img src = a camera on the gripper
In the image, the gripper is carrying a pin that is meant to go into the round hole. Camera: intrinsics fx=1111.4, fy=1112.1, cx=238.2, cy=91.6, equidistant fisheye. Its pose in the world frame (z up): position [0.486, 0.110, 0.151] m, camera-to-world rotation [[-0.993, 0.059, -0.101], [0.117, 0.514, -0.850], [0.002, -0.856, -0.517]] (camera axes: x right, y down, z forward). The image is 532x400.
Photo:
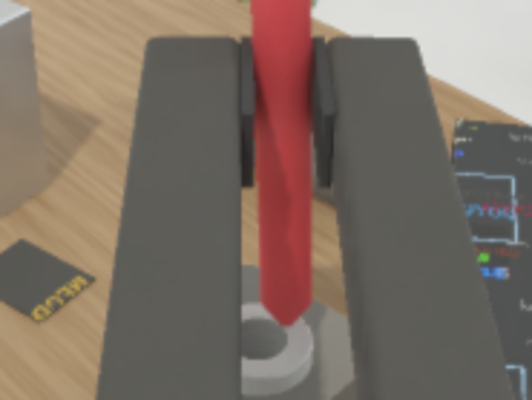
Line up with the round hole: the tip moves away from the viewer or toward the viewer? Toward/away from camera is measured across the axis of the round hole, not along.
toward
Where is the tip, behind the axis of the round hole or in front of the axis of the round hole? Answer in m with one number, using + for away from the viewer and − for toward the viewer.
+0.0037
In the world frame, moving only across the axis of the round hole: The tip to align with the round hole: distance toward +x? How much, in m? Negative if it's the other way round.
+0.0051
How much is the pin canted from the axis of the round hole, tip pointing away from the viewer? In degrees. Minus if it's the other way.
-2
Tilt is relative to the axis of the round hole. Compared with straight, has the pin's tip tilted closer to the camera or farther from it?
Closer to the camera.
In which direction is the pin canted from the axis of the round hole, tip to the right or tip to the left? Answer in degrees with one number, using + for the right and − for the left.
+2
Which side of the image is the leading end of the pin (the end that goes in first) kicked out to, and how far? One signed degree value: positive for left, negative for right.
-2°
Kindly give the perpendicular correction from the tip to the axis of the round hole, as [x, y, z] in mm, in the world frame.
[5.1, 2.9, 0.0]
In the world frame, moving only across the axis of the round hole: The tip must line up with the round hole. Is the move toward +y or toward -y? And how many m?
+y, 0.0029 m
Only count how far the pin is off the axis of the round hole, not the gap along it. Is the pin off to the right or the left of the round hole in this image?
The right
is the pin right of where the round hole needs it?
yes
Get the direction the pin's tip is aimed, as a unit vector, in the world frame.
[-0.03, 0.04, -1.00]
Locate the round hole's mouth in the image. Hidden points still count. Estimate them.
[257, 338]
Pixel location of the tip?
[286, 322]
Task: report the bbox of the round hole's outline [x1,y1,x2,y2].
[226, 318, 287, 360]
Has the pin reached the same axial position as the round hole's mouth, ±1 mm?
yes
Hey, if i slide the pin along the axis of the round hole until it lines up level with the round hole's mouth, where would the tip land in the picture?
[286, 323]
